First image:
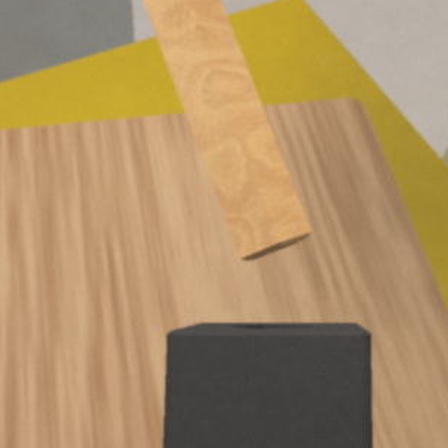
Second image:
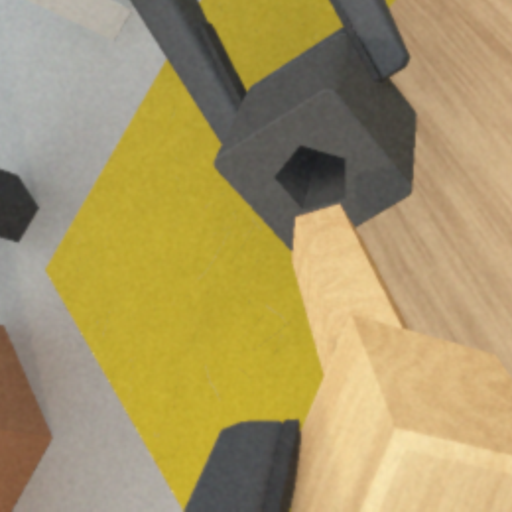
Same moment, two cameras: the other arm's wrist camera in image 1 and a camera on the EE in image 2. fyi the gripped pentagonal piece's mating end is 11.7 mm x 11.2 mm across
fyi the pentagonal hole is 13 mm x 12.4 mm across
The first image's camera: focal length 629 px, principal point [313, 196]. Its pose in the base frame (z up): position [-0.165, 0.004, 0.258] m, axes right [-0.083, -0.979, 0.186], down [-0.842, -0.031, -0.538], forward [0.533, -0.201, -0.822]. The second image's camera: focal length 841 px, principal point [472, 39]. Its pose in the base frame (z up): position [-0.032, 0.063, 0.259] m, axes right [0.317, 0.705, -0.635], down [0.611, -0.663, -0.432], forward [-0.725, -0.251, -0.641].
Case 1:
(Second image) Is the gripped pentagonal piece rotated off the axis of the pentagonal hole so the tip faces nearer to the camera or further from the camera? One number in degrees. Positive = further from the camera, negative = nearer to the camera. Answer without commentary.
18
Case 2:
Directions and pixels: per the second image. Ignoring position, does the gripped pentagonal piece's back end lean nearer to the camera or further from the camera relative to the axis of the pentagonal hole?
Nearer
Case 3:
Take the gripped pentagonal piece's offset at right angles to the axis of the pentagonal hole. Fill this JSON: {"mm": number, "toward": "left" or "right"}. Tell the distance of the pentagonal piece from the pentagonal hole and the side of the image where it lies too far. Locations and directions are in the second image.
{"mm": 4.0, "toward": "right"}
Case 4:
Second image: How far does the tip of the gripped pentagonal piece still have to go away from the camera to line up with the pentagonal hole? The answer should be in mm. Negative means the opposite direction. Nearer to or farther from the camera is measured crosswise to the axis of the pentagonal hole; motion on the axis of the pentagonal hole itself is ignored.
-3.3
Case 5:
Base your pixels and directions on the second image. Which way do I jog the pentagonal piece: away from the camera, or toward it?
toward
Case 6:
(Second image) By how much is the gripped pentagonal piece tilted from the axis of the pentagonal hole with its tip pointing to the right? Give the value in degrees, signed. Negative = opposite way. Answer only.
-12
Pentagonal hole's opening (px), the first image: [274, 326]
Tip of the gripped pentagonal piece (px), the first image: [276, 250]
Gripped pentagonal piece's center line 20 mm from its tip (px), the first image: [230, 131]
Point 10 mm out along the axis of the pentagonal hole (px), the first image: [275, 256]
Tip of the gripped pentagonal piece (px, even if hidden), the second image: [324, 237]
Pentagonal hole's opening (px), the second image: [313, 178]
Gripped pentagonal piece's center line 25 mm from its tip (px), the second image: [350, 303]
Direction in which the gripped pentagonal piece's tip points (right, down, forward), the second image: [-0.31, -0.13, 0.94]
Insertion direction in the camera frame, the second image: [-0.03, -0.38, 0.92]
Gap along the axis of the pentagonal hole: 11.3 mm
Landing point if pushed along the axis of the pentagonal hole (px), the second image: [332, 198]
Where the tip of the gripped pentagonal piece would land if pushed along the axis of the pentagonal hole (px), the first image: [275, 324]
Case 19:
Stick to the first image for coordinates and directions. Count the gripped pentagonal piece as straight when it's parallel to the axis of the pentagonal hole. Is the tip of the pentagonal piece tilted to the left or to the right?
The tip is tilted to the right.
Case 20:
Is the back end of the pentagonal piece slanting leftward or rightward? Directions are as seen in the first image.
It slants leftward.
